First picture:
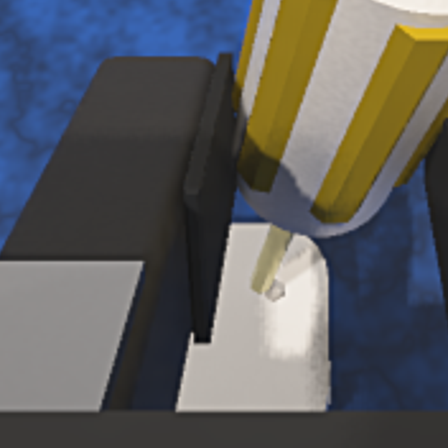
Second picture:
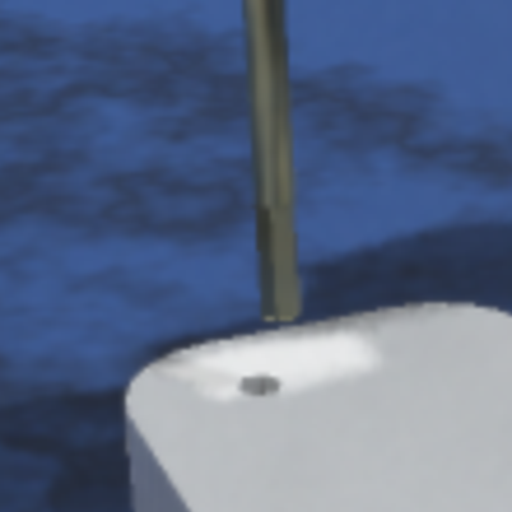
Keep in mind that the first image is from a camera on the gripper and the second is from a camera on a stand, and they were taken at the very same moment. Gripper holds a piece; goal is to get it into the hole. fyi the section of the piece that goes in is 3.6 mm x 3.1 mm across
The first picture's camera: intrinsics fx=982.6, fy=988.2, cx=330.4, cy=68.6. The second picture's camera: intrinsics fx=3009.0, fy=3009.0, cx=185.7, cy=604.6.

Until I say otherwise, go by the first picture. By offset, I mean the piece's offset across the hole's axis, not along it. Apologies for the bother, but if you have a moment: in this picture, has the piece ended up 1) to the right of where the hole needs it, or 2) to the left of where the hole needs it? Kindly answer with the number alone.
2

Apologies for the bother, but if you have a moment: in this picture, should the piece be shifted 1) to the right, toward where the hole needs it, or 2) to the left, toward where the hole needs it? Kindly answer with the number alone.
1

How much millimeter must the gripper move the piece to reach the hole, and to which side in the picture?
2.2 mm to the right

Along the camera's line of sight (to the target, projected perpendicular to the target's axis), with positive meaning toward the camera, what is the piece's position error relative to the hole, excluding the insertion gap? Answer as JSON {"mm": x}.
{"mm": 1.2}

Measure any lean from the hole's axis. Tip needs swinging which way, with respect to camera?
Toward the camera.

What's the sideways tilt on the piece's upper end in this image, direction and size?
Right, 10.4°
